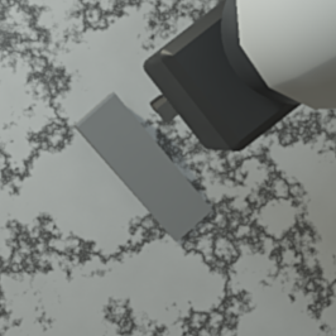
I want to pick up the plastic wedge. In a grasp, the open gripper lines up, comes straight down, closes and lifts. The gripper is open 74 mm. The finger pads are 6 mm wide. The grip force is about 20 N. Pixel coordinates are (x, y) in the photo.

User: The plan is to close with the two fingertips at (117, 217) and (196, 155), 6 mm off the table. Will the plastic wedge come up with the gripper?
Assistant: Yes
